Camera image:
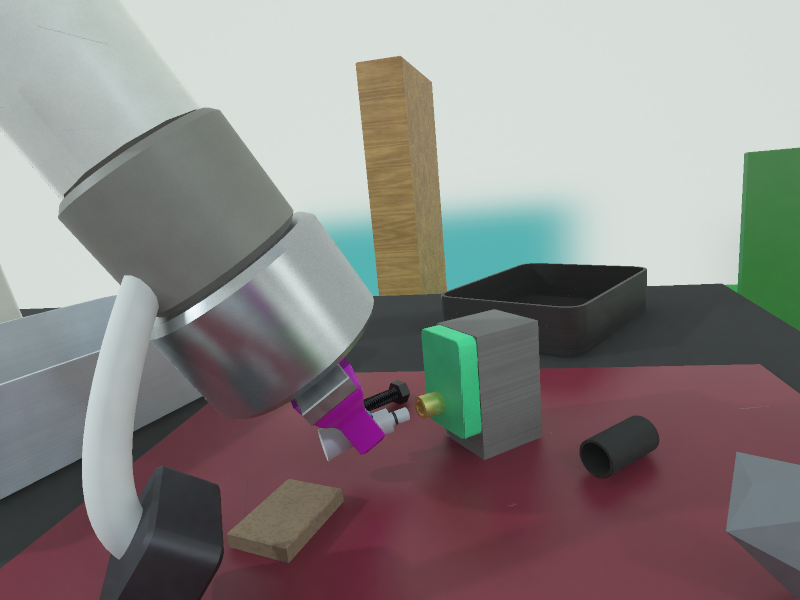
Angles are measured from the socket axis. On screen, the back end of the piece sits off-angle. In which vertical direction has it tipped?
Down
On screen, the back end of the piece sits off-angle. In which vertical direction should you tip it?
Up
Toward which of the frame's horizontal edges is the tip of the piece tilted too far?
Toward the top edge
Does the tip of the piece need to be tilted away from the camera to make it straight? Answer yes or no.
yes
